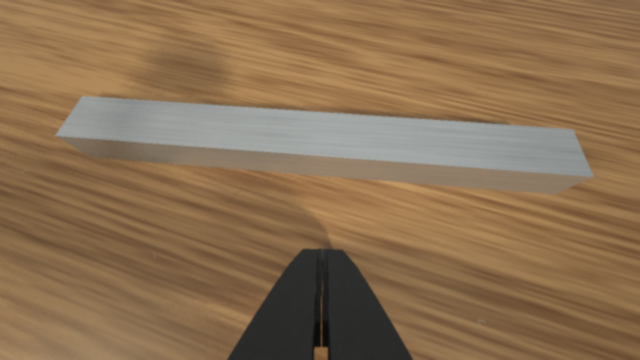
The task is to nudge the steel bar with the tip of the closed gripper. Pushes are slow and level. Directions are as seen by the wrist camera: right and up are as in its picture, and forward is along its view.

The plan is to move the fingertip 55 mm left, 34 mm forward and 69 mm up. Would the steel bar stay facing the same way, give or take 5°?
No
